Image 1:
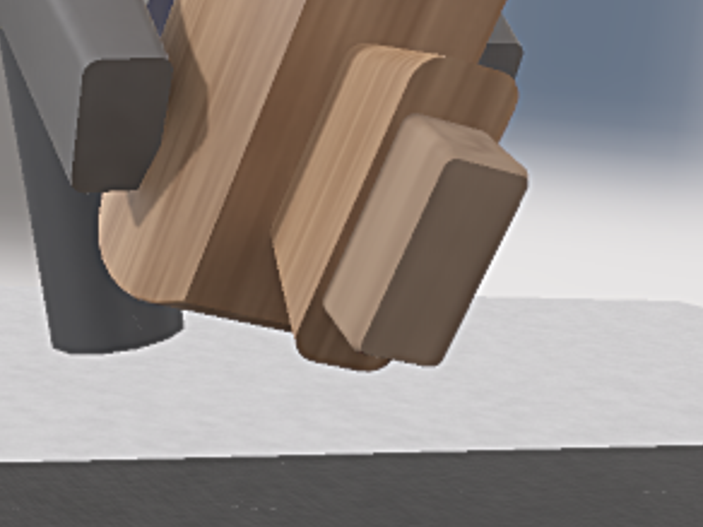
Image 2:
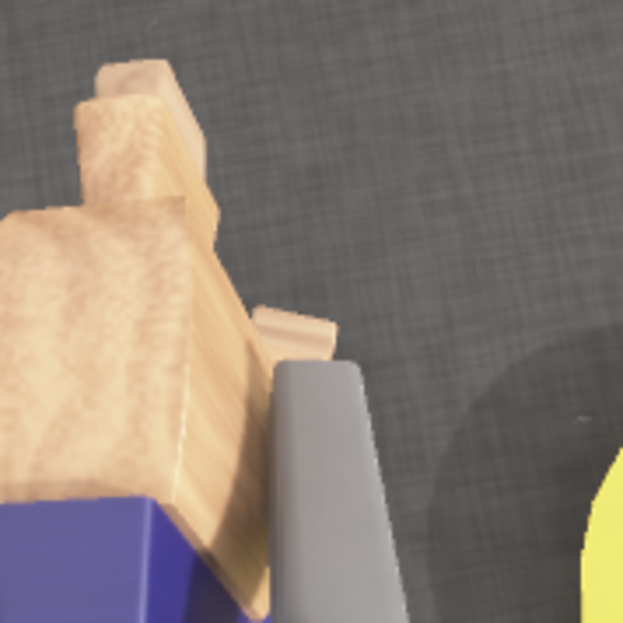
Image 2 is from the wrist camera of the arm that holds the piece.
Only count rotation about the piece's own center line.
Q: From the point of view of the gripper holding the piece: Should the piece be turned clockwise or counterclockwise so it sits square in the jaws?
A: Clockwise

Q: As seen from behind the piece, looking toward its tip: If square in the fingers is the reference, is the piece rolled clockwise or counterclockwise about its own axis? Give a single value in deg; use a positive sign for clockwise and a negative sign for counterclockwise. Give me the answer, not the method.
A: -17.0

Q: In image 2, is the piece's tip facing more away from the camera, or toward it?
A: Away

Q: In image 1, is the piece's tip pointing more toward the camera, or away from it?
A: Toward
